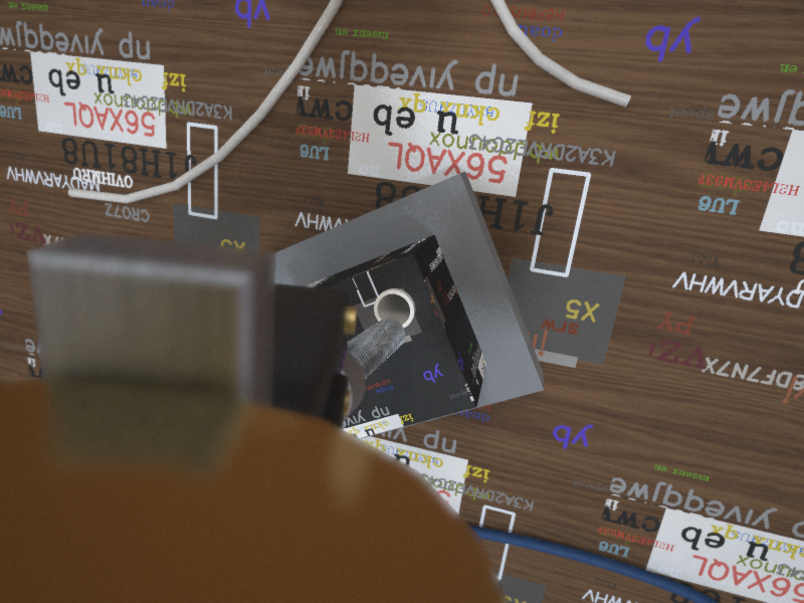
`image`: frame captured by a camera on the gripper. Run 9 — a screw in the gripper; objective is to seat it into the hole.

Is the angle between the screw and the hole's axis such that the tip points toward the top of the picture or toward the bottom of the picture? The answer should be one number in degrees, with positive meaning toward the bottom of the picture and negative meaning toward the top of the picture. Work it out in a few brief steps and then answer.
Tip at [389, 333]
50 mm back along its center line: [344, 370]
If it were straight, that would be at [342, 394]
The difference has a component of 24.0 px toward the top of the picture
At about 3.32 px/mm, that's 24.0 / 3.32 = 7.2 mm
Its back end leans asin(7.2 / 50) = 8° that way, so its tip points toward the bottom of the picture
Answer: 8

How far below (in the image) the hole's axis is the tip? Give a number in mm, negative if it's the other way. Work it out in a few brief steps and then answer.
Tip at [389, 333], hole at [393, 310]
Gap along the axis ≈ 12.1 mm
Pushed straight in, it lands at [398, 322]
Its miss has a component of 12.3 px toward the bottom of the picture
Scale that way ≈ 2.45 px/mm
Offset = 12.3 / 2.45 = 5.0 mm
Answer: 5.0

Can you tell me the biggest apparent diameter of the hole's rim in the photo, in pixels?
34 px

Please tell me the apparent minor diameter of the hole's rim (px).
31 px

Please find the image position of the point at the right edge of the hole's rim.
[410, 311]

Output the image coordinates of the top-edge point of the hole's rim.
[393, 293]

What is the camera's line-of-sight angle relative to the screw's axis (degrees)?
19 deg

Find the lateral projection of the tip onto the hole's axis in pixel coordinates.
[385, 320]
